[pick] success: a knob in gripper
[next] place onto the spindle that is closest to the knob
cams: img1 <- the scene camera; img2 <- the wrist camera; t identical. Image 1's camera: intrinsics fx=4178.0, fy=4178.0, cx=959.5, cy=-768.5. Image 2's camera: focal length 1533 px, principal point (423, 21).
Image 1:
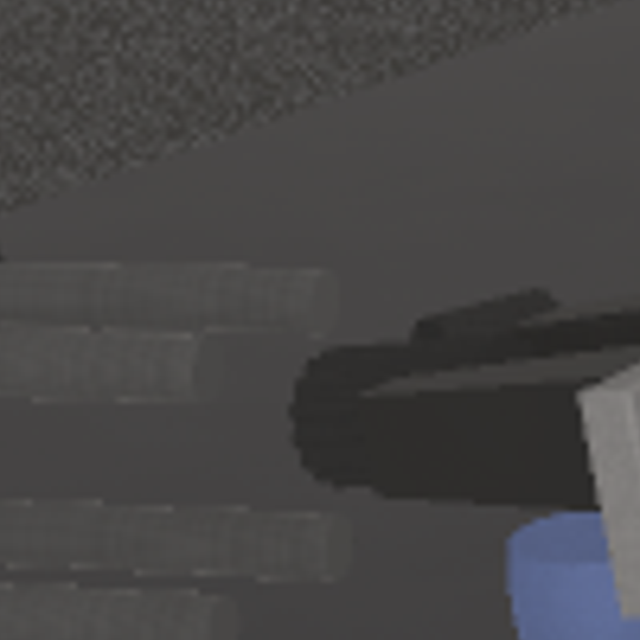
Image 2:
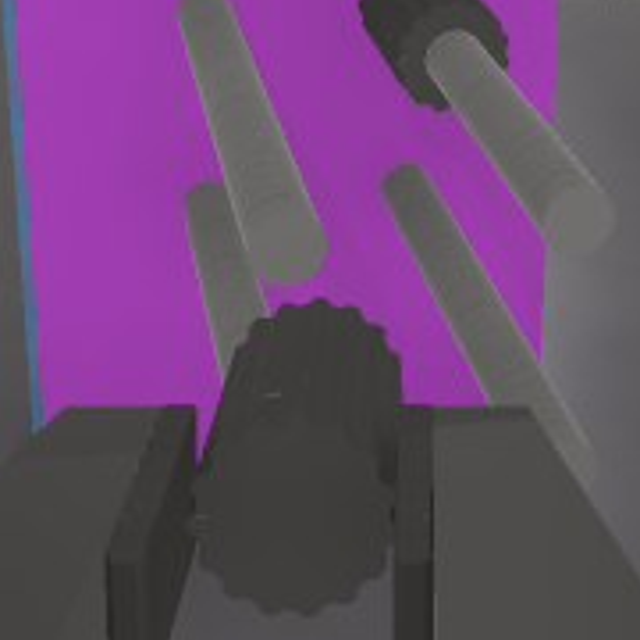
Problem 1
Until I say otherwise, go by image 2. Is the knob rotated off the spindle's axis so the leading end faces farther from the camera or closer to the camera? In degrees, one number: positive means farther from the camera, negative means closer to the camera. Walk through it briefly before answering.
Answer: Leading end at (316, 380)
20 mm back along its center line: (297, 493)
If it were straight, that would be at (366, 529)
The difference has a component of 50.9 px closer to the camera
At about 11.54 px/mm, that's 50.9 / 11.54 = 4.4 mm
Its tail end leans asin(4.4 / 20) = 13° that way, so its leading end points farther from the camera
Answer: 13
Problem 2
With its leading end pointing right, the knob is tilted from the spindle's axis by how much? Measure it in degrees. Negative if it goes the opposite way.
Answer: 11
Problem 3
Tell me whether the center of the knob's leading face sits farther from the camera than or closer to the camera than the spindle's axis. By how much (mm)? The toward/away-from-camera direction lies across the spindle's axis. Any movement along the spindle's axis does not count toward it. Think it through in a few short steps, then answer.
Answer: Image 2: leading end at (316, 380), spindle at (287, 249)
Image 1: leading end at (335, 417), spindle at (208, 369)
Let g be the gap along the axis, d the offset away from image 2's camera, and s the offset to the right in image 2
s ≈ -1.3 mm
In image 2 it looks 11.0 mm out along the axis: 0.48 g + 0.88 d + 0.01 s = 11.0
In image 1 it looks 13.8 mm out along the axis: 0.88 g + 0.25 d + 0.39 s = 13.8
Solving: g = 15.0 mm, d = 4.3 mm
Answer: farther, 4.3 mm
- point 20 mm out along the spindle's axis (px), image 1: (376, 375)
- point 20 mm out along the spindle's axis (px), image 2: (327, 363)
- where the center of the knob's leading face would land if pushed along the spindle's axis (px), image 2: (288, 295)
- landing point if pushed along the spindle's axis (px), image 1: (211, 412)
